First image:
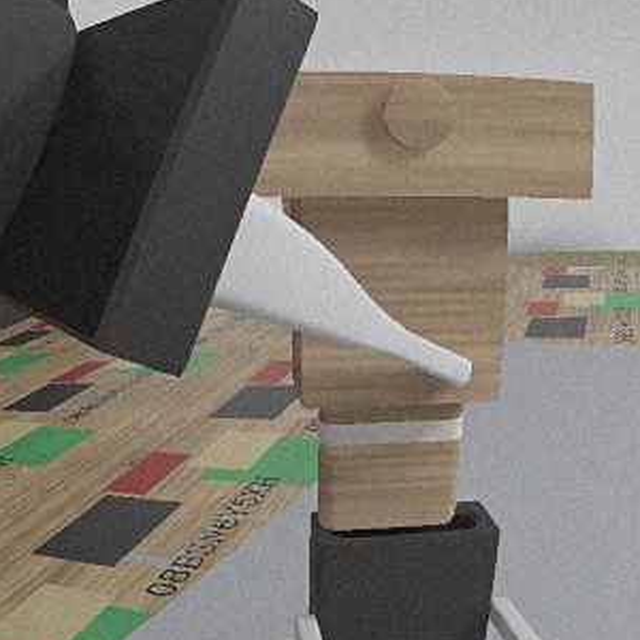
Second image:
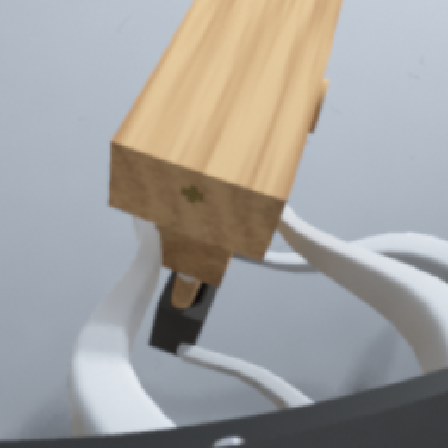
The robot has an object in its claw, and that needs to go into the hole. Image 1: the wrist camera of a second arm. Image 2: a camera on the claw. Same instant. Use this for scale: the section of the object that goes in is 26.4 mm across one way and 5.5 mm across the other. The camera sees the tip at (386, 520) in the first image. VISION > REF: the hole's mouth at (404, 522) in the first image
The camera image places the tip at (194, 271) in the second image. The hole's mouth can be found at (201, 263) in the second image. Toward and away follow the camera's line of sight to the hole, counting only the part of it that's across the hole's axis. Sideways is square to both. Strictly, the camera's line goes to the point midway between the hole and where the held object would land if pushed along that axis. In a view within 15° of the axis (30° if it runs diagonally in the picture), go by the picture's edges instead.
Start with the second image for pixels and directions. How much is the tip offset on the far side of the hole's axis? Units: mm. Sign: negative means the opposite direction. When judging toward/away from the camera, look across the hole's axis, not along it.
-3.2
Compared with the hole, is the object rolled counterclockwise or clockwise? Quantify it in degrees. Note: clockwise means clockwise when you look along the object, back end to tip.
1 degree clockwise
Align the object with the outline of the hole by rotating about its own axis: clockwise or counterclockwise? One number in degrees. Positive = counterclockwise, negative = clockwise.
1
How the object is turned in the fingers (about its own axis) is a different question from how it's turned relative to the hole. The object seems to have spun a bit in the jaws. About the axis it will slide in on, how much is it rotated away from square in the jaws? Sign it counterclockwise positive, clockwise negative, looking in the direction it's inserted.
-31°
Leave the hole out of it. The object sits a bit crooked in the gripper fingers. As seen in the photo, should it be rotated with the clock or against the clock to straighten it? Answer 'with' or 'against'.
against
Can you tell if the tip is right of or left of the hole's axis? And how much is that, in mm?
1.1 mm left
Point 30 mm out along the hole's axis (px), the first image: (412, 369)
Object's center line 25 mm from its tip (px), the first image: (392, 395)
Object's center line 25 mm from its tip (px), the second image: (208, 222)
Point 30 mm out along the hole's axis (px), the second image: (218, 202)
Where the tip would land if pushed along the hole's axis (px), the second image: (194, 271)
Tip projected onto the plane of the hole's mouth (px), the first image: (386, 521)
